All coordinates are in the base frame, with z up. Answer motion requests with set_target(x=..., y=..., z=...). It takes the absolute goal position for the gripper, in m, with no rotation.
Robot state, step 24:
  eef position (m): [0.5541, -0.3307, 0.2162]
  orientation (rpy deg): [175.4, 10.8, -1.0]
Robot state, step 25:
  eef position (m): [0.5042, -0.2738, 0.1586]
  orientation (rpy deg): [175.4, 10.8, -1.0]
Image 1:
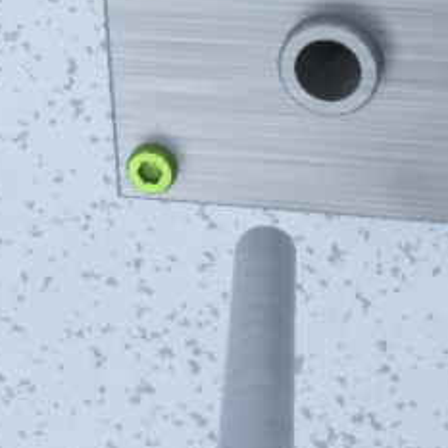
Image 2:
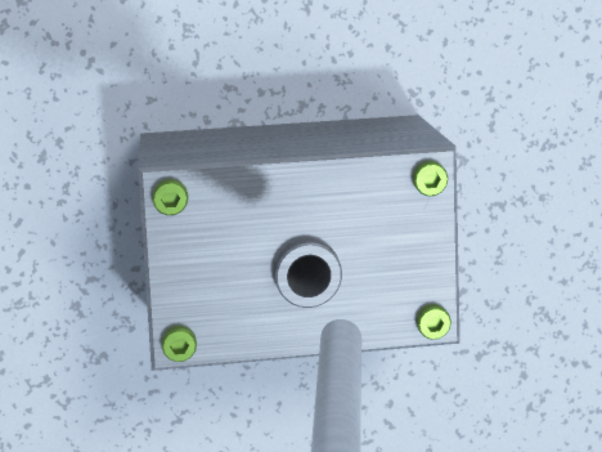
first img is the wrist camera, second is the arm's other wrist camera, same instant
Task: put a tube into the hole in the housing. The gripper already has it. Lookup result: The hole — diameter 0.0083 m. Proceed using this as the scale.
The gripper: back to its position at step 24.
set_target(x=0.5541, y=-0.3307, z=0.2162)
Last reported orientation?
[175.4, 10.8, -1.0]
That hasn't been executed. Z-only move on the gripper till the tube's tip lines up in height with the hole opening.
set_target(x=0.5042, y=-0.2738, z=0.1213)
